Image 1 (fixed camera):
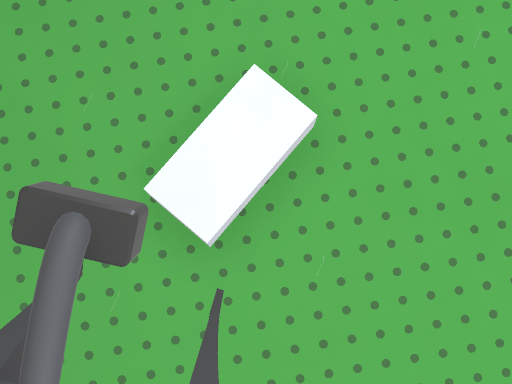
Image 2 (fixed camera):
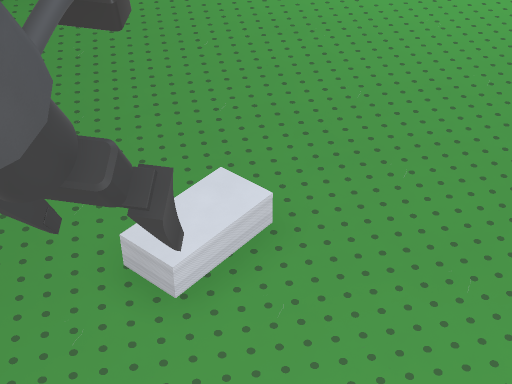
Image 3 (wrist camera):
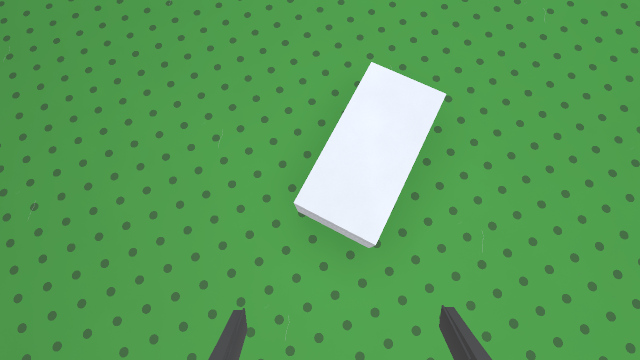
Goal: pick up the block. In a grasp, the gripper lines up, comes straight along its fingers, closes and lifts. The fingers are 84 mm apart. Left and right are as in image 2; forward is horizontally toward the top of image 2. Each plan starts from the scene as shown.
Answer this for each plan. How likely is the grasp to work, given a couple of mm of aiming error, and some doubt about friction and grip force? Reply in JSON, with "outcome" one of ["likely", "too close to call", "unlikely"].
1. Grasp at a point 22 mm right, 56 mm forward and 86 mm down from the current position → {"outcome": "too close to call"}
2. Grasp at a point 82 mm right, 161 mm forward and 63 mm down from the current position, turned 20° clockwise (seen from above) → {"outcome": "unlikely"}
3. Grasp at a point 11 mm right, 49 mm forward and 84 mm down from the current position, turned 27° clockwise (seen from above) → {"outcome": "likely"}
